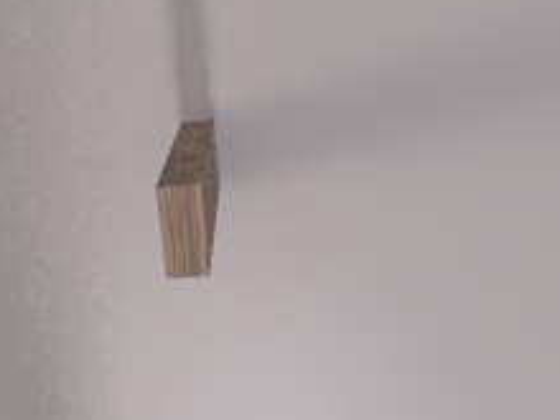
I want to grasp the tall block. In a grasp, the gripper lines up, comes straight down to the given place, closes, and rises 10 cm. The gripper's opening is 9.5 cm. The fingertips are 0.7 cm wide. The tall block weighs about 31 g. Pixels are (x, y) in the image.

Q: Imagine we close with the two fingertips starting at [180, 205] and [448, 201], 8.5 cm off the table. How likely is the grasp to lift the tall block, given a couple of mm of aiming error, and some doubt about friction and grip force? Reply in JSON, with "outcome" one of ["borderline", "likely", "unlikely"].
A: {"outcome": "unlikely"}
